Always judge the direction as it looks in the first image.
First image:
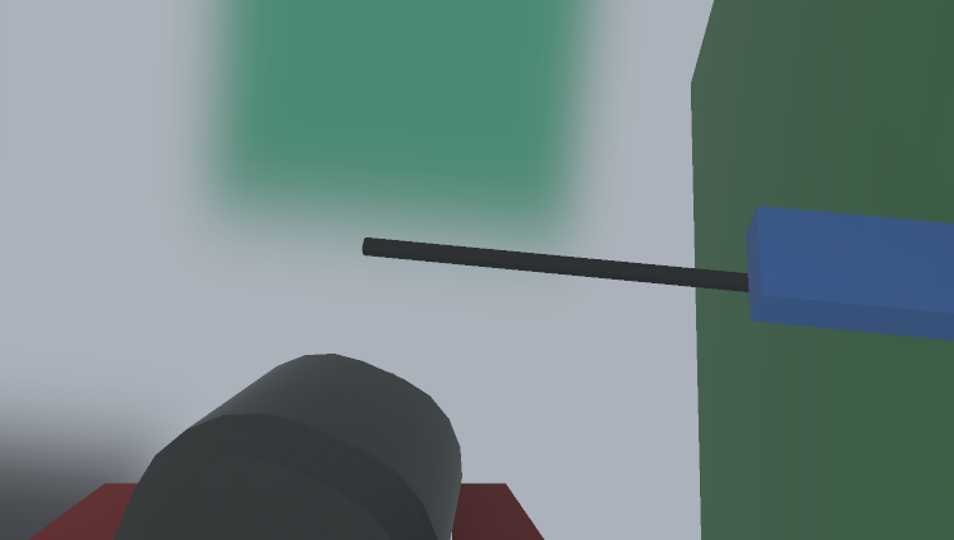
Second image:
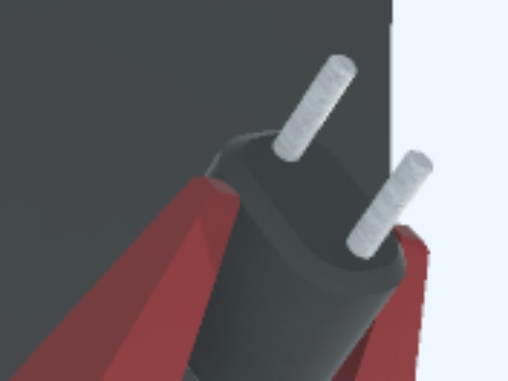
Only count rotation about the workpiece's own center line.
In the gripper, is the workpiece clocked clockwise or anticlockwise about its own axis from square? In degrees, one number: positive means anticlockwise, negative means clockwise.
-23

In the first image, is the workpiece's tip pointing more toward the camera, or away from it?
Away

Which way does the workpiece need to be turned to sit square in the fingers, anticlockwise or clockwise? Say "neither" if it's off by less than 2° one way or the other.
Anticlockwise
